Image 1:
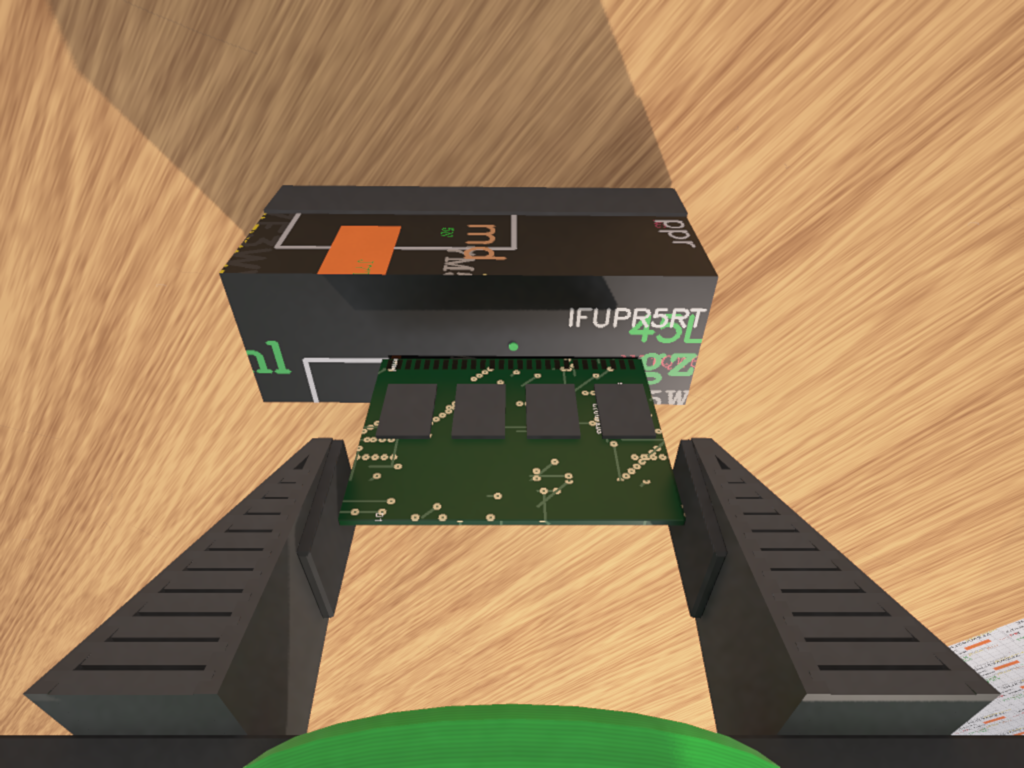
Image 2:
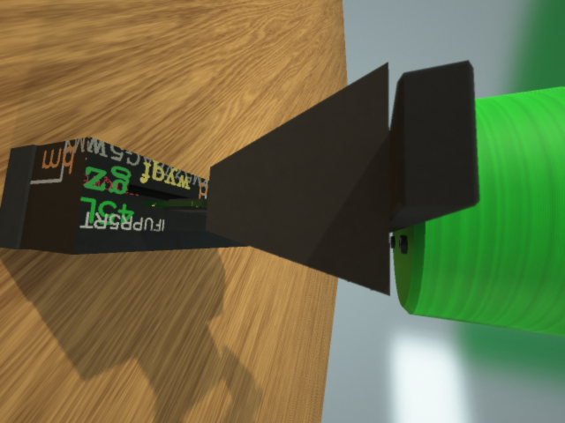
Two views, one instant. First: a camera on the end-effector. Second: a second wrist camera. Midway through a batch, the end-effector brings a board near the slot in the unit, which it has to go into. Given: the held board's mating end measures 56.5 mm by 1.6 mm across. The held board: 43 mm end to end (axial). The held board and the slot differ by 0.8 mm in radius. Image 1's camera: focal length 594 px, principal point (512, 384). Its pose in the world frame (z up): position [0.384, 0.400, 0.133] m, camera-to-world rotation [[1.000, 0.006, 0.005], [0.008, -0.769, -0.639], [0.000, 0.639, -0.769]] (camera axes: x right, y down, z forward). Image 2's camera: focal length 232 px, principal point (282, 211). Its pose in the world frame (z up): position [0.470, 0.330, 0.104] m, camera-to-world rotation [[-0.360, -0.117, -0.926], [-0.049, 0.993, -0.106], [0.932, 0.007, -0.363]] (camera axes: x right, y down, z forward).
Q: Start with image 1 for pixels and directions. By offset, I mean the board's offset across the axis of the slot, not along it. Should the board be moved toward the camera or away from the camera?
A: away from the camera
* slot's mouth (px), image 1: (513, 361)
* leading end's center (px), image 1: (511, 361)
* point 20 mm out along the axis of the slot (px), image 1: (513, 420)
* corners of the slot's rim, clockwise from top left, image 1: (387, 355), (638, 356), (636, 367), (389, 366)
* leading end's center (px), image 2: (199, 212)
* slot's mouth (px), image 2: (188, 201)
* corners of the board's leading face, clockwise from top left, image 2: (145, 201), (232, 216), (232, 218), (144, 206)
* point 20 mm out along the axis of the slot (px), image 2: (223, 200)
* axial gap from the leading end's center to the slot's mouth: 6.8 mm
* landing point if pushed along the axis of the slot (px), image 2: (187, 212)
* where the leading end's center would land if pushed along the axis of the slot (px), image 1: (511, 342)

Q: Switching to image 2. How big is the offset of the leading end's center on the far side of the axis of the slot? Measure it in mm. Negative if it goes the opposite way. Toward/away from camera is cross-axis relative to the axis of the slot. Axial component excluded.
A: -0.4
